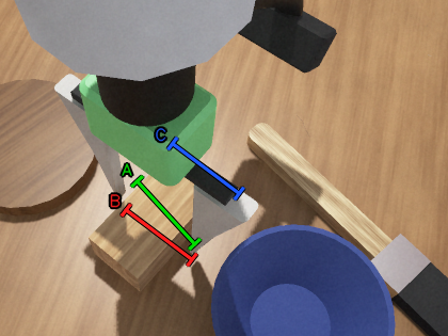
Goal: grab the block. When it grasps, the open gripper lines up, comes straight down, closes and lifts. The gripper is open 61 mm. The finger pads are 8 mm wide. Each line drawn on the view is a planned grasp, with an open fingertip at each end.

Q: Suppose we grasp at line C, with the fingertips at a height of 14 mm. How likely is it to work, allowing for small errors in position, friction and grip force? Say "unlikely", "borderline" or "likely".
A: unlikely
